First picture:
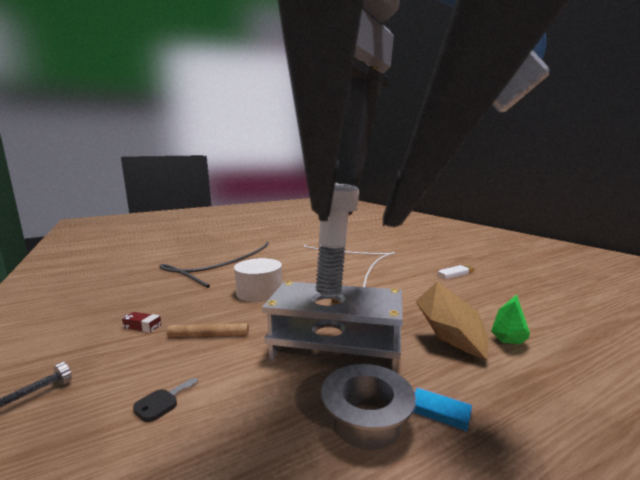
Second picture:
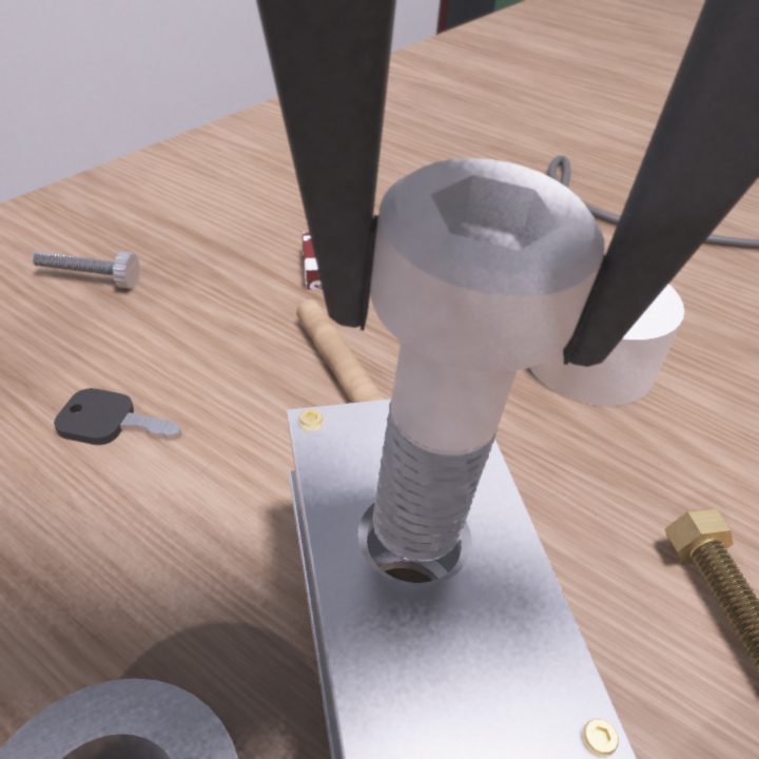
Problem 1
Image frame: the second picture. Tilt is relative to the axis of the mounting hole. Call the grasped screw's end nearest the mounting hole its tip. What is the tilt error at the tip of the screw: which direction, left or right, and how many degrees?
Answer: Left, 3°

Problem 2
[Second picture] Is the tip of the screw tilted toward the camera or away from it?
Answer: away
